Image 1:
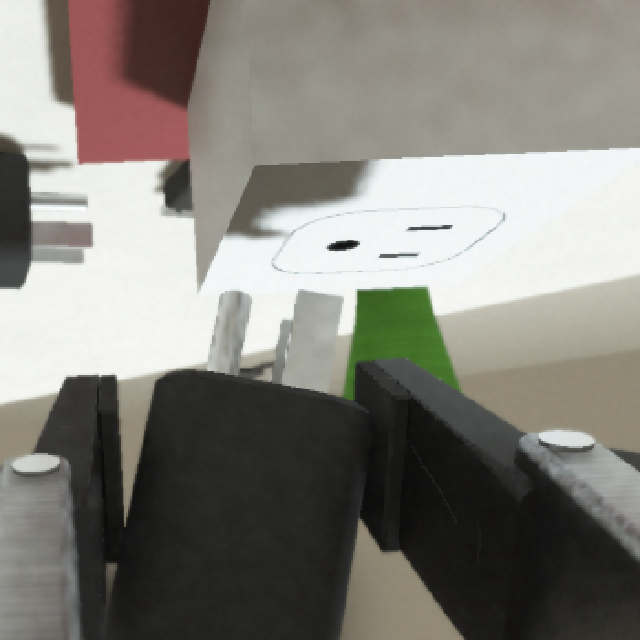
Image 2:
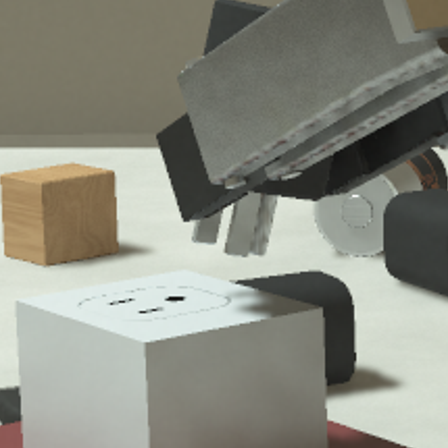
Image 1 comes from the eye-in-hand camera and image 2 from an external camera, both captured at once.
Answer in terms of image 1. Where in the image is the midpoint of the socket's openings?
[380, 243]
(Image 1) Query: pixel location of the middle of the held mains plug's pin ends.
[276, 302]
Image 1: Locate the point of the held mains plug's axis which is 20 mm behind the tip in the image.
[252, 431]
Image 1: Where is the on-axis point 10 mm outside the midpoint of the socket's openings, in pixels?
[385, 305]
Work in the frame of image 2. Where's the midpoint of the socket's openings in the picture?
[154, 302]
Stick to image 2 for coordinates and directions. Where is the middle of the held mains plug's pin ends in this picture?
[236, 251]
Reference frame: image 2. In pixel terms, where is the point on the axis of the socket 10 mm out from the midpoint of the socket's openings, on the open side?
[152, 261]
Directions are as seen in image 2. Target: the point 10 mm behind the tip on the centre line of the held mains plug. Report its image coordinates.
[245, 210]
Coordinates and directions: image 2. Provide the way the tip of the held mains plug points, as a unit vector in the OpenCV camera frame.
[-0.21, 0.98, 0.07]
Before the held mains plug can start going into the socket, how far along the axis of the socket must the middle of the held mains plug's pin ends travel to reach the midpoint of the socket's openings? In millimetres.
10.6 mm
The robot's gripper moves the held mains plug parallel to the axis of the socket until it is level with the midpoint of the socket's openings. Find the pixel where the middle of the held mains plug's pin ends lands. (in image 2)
[237, 295]
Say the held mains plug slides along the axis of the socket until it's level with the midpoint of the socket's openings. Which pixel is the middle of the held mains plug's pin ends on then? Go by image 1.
[271, 232]
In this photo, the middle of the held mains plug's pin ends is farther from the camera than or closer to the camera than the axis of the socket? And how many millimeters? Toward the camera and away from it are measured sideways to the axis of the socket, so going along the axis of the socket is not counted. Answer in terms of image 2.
4.2 mm farther
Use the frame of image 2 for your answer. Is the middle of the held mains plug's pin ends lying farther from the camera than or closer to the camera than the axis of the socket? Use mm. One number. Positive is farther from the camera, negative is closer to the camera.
4.2
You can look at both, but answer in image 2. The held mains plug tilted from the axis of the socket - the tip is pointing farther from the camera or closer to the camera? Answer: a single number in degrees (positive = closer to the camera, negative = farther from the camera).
5
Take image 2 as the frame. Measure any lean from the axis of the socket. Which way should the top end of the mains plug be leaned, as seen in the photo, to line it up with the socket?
Left
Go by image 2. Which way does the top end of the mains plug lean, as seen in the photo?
Right
